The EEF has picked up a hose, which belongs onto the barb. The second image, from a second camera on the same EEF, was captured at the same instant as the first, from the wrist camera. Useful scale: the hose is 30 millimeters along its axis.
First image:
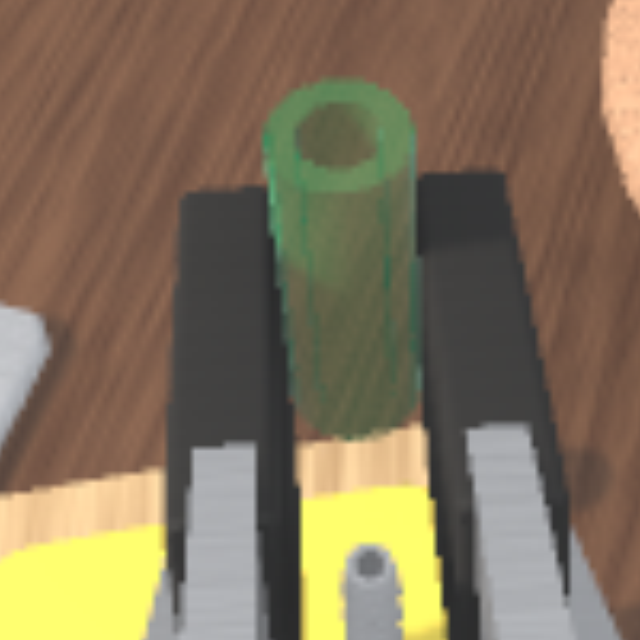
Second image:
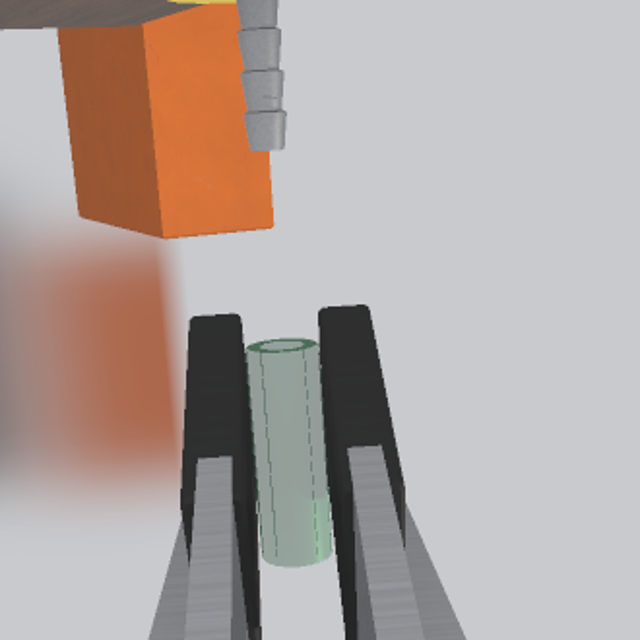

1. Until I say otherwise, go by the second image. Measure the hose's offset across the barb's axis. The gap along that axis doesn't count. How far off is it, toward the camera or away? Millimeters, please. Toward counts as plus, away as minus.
-1 mm
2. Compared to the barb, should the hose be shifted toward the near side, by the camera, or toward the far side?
Toward the near side, 1 mm.
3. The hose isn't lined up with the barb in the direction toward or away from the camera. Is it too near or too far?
Too far
